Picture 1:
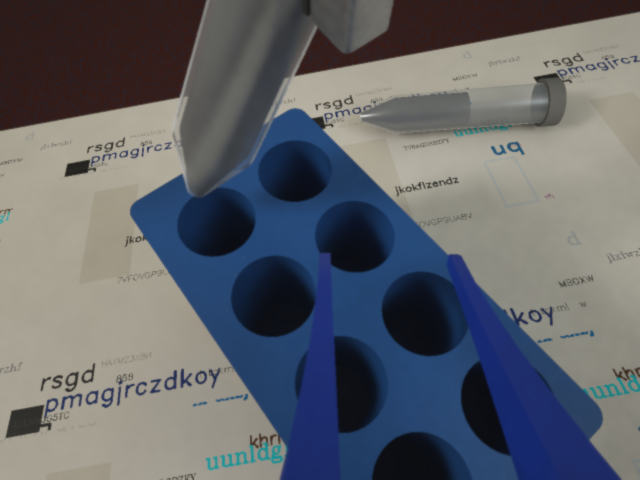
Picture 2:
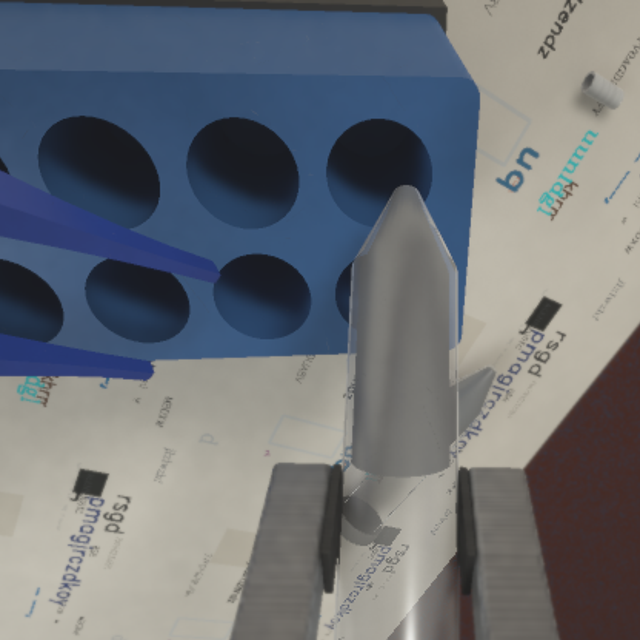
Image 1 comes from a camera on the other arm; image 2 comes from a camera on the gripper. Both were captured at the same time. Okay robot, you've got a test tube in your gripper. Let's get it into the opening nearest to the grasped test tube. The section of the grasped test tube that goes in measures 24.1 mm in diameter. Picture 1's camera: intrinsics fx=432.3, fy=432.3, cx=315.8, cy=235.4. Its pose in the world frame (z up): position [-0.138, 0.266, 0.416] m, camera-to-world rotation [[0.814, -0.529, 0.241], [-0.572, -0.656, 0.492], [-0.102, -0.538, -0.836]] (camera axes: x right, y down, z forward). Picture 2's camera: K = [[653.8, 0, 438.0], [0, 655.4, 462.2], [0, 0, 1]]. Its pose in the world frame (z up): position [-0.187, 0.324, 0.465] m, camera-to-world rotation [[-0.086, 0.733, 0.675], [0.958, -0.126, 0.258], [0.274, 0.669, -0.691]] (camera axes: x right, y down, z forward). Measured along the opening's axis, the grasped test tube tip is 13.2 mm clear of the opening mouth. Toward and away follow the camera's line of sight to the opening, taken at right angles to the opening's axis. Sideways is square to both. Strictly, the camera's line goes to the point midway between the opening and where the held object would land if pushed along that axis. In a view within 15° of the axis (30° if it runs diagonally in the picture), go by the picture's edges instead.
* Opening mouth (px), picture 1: (216,220)
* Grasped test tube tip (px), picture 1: (196,190)
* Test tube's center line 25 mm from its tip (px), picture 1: (218,131)
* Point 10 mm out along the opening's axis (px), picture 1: (209,206)
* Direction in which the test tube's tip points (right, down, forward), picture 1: [-0.44, 0.59, 0.68]
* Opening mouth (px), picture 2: (380,176)
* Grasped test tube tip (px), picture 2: (406,193)
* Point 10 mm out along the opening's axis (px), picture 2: (382,191)
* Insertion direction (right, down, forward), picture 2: [-0.12, -0.69, 0.72]
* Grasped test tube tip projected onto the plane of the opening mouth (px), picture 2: (401,173)
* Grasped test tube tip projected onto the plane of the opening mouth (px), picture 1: (206,210)
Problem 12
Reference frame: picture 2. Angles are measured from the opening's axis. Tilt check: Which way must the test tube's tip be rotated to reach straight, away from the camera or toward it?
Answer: The tip must be rotated 28° away from the camera.
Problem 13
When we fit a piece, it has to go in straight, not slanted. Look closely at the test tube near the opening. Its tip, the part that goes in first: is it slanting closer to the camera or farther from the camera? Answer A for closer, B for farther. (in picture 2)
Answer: A
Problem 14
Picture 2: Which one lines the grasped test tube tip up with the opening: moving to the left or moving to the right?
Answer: Left
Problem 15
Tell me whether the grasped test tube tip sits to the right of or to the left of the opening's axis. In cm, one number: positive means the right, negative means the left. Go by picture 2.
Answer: 0.6
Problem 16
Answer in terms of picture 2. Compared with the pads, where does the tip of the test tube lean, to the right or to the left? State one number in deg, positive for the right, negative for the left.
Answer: 0
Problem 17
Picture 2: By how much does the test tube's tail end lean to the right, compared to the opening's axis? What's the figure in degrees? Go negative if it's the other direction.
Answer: -10
